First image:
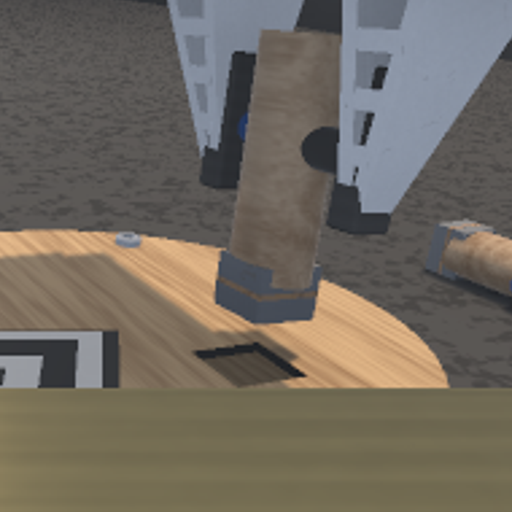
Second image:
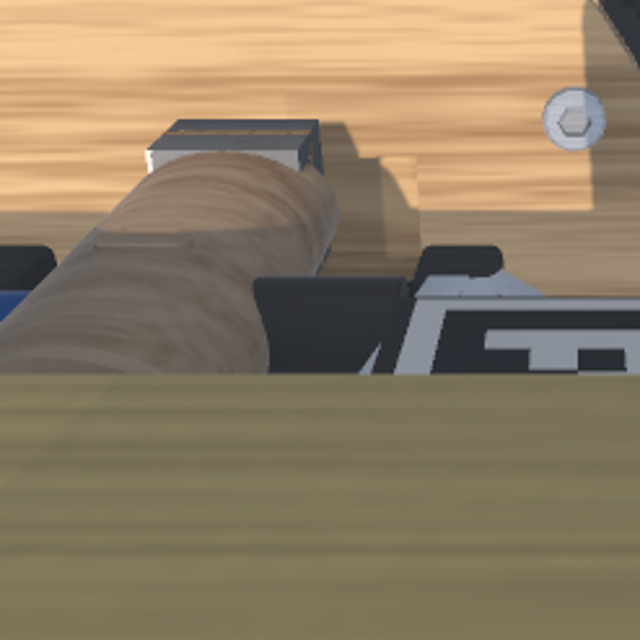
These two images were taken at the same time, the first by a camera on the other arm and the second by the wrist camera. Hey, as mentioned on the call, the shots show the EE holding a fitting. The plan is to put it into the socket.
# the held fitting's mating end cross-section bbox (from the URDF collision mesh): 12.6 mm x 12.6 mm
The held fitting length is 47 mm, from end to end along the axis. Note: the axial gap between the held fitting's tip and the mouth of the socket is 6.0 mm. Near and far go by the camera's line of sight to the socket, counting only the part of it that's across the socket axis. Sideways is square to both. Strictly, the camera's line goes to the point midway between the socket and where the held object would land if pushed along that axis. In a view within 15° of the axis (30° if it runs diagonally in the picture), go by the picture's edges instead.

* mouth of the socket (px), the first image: [248, 363]
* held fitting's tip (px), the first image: [262, 311]
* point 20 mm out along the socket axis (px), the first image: [267, 251]
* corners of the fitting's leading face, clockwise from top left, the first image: [215, 303], [268, 299], [310, 320], [255, 325]
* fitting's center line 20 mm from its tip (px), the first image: [279, 200]
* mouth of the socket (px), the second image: [347, 225]
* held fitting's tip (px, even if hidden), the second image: [258, 183]
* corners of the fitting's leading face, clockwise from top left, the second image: [184, 121], [316, 120], [328, 243], [202, 243]
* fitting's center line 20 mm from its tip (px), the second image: [196, 269]
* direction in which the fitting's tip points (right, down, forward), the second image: [-0.01, -0.44, 0.90]
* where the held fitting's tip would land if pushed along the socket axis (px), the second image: [268, 161]
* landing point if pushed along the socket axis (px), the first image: [257, 342]

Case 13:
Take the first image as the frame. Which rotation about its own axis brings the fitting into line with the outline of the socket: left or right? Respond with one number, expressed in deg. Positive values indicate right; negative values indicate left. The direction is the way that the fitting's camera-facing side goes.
-1

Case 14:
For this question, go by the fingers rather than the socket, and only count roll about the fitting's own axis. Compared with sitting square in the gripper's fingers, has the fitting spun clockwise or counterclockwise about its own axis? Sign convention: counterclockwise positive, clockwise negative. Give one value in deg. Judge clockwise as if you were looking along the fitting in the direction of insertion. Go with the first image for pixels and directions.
0

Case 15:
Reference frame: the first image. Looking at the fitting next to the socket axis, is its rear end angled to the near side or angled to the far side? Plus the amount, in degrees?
far side, 4°

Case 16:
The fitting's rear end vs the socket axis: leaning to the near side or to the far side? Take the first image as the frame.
far side

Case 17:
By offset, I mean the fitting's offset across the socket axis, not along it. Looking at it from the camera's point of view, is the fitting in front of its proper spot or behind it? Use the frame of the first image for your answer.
behind

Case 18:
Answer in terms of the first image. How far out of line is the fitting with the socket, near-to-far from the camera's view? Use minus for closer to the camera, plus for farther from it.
+10 mm

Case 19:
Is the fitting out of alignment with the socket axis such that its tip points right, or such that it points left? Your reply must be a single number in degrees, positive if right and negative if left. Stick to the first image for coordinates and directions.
1
